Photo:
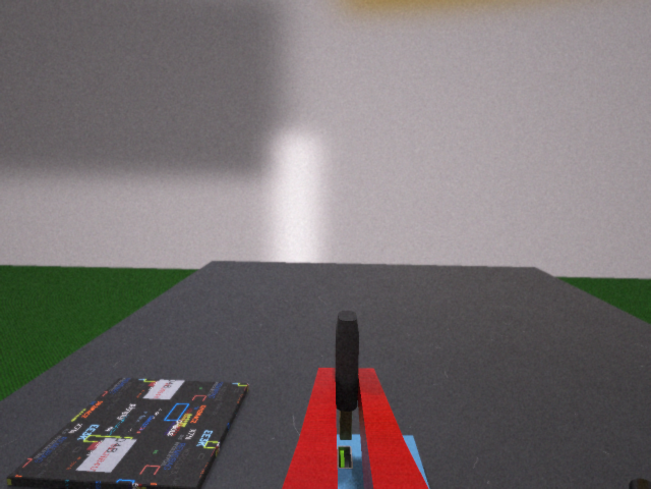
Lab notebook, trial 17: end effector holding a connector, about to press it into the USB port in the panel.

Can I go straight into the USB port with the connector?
Yes. It's lined up and straight, so slide it straight in.
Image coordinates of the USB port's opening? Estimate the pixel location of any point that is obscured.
[344, 456]
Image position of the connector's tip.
[345, 430]
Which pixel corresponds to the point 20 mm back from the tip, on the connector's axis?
[346, 381]
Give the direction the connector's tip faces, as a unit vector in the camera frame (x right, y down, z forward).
[-0.01, 0.99, 0.16]
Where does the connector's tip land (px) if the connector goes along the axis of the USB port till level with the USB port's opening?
[344, 456]
